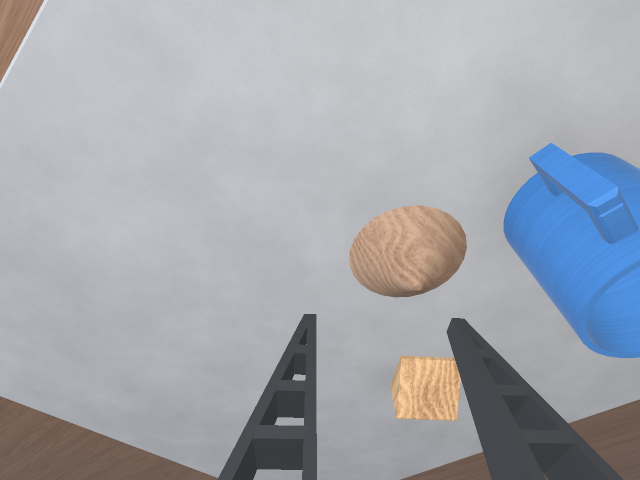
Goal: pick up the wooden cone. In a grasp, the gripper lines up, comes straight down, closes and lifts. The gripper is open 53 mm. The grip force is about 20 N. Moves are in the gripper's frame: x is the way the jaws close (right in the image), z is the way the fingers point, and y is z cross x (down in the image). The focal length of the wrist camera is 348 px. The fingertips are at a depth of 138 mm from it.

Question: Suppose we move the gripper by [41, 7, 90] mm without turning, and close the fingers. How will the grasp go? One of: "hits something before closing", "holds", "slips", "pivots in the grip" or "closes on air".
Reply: closes on air

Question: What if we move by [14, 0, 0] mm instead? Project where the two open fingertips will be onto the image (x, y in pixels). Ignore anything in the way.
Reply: [351, 322] and [483, 325]

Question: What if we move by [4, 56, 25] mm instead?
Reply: [319, 354] and [415, 357]

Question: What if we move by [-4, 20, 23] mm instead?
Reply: [306, 312] and [416, 315]

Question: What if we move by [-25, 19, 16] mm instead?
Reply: [260, 320] and [374, 323]

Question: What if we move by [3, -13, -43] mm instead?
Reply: [328, 412] and [520, 415]

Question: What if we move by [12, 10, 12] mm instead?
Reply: [343, 316] and [462, 320]

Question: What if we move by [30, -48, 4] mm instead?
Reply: [414, 214] and [574, 220]

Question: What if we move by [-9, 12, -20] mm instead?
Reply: [289, 385] and [432, 388]
